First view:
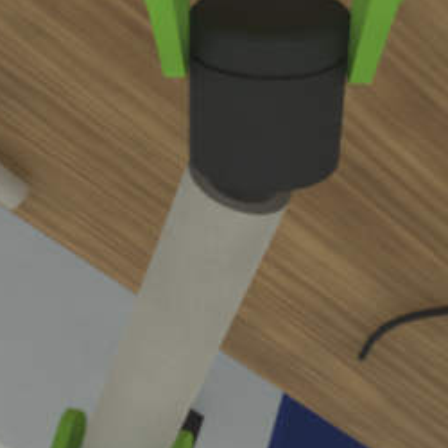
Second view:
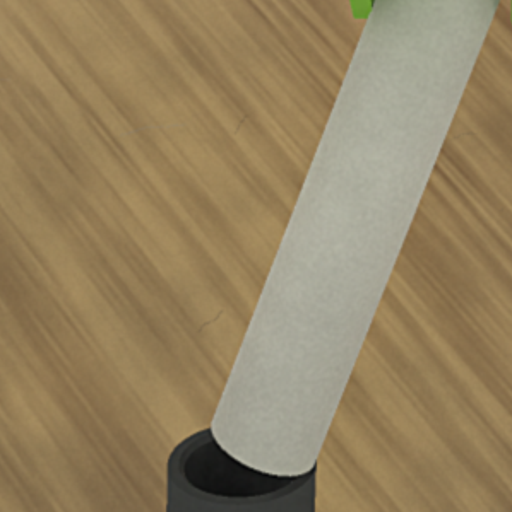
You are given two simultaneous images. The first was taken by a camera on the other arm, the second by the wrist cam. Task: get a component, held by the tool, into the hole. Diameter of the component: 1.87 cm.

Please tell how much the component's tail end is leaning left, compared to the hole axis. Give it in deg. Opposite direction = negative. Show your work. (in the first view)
Tip at [240, 177]
50 mm back along its center line: [161, 361]
If it were straight, that would be at [234, 396]
The difference has a component of 75.3 px left
At about 4.96 px/mm, that's 75.3 / 4.96 = 15.2 mm
Its tail end leans asin(15.2 / 50) = 18° that way, so its tip points right
So: 18

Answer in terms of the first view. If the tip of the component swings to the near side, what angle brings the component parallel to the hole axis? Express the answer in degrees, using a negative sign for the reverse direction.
-7

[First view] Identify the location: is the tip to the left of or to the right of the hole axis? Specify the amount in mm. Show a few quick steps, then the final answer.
Tip at [240, 177], hole at [263, 154]
Gap along the axis ≈ 4.5 mm
Pushed straight in, it lands at [240, 154]
Its miss has a component of 23.1 px left
Scale that way ≈ 5.9 px/mm
Offset = 23.1 / 5.9 = 3.9 mm
So: left, 3.9 mm
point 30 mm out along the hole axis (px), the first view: [258, 296]
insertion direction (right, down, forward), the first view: [-0.01, -0.89, -0.47]
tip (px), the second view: [263, 440]
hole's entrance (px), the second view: [242, 460]
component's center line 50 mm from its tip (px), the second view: [370, 168]
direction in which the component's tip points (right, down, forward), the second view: [-0.36, 0.93, 0.08]
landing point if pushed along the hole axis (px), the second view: [263, 465]
